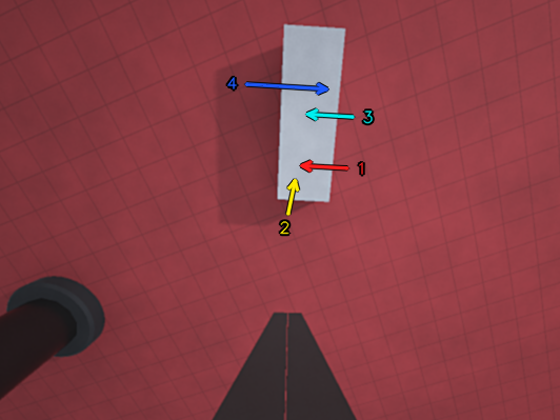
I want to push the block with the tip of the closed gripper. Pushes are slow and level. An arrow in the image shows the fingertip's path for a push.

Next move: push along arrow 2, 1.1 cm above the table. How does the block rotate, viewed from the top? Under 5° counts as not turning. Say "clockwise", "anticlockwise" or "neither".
neither
